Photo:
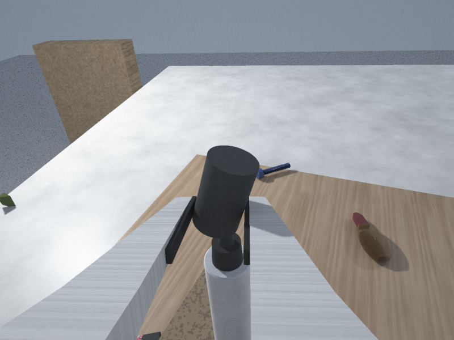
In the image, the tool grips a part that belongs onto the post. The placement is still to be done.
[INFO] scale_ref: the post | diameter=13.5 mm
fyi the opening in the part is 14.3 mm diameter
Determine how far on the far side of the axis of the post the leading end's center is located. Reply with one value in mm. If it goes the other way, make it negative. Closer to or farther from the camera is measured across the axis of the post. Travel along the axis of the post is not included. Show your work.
Leading end at (215, 221), post at (225, 229)
Gap along the axis ≈ 6.9 mm
Pushed straight on, it lands at (216, 234)
Its miss has a component of 3.9 px closer to the camera
Scale that way ≈ 1.86 px/mm
Offset = 3.9 / 1.86 = 2.1 mm
Answer: -2.1
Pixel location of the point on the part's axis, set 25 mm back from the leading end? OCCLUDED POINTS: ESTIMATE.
(231, 167)
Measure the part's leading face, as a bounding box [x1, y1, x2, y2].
[192, 205, 237, 239]
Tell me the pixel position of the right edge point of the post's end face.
(230, 228)
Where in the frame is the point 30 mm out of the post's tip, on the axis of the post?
(220, 166)
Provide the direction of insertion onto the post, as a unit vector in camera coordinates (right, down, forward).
[0.05, 0.83, 0.56]
